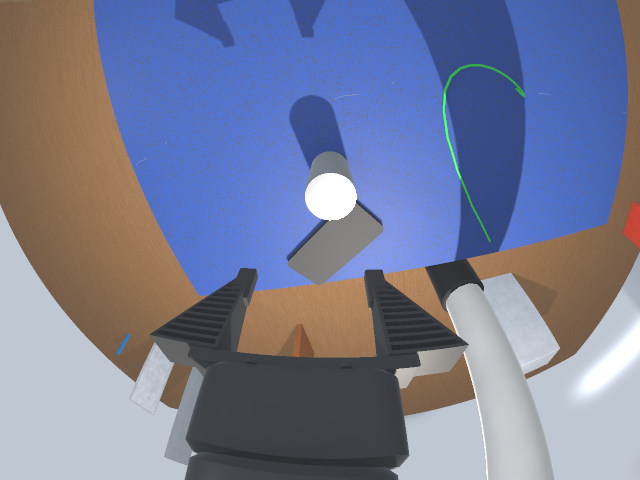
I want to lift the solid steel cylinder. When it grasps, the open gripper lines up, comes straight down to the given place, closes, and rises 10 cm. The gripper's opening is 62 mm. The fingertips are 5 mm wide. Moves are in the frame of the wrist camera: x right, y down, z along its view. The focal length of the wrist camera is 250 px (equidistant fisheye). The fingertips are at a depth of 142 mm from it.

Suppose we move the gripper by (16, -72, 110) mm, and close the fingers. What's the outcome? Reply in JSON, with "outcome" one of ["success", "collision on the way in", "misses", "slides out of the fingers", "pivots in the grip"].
{"outcome": "success"}

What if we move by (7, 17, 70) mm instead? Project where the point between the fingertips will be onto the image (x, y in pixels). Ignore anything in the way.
(322, 282)

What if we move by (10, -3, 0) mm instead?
(326, 269)

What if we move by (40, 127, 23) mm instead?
(362, 420)

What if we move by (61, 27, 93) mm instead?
(377, 288)
